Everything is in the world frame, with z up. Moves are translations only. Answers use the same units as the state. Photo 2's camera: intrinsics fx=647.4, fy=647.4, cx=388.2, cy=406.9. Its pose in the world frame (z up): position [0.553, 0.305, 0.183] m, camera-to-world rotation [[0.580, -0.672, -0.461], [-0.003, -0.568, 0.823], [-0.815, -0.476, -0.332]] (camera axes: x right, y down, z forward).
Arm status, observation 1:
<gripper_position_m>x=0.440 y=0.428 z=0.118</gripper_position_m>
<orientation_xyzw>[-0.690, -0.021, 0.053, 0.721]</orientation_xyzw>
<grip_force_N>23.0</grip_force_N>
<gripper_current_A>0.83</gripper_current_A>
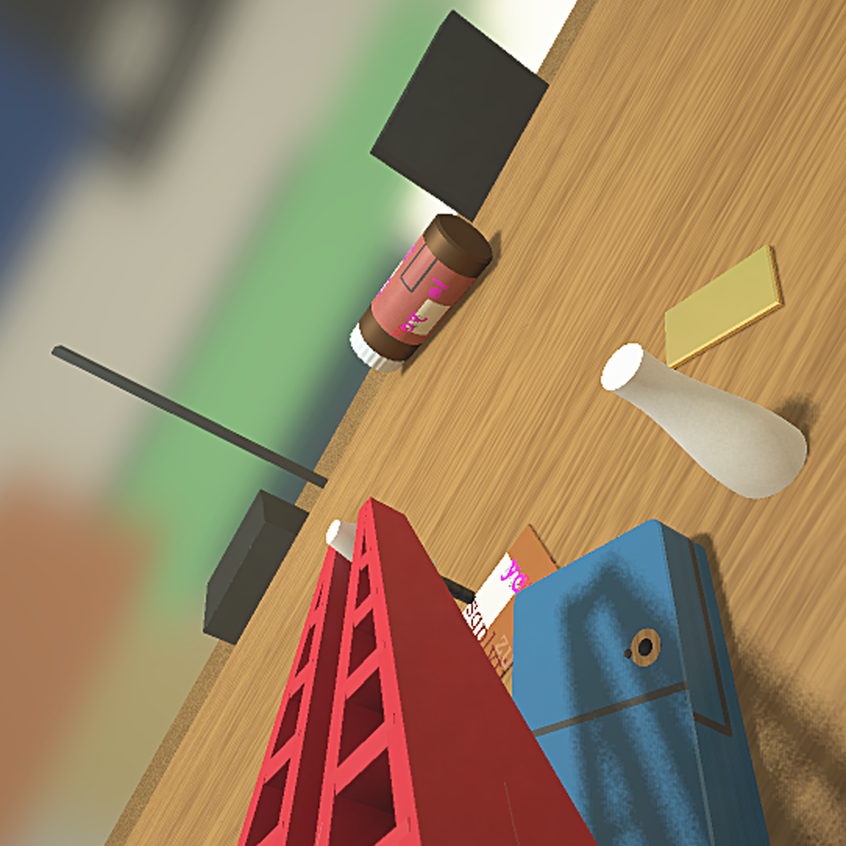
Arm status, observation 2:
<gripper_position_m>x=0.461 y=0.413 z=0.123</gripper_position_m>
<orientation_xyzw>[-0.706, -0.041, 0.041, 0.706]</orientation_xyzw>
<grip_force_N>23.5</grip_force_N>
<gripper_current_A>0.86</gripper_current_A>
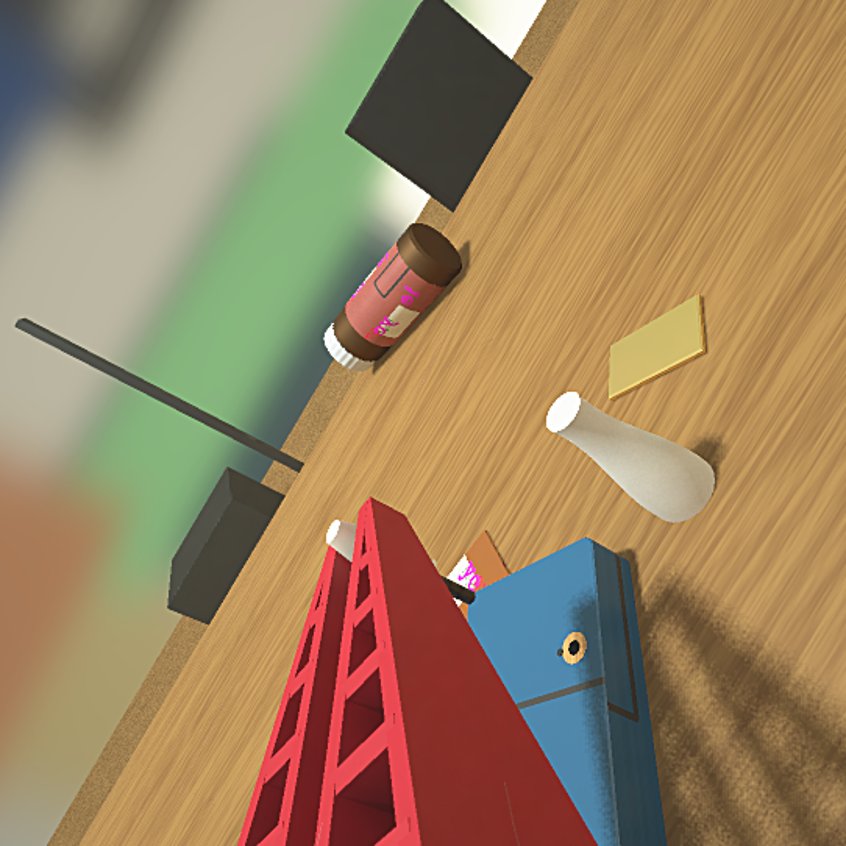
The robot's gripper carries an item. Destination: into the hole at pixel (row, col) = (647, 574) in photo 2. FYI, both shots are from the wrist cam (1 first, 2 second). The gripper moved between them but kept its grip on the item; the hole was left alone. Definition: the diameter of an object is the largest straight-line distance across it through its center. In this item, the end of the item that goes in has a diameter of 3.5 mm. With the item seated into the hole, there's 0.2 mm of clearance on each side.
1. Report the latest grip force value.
23.5 N
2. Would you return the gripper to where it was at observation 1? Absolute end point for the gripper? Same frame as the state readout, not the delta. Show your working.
Now at x=0.461 y=0.413 z=0.123
Move by x=-0.021 y=0.015 z=-0.005
x: 0.461 - 0.021 = 0.440
y: 0.413 + 0.015 = 0.428
z: 0.123 - 0.005 = 0.118
Final answer: x=0.440 y=0.428 z=0.118
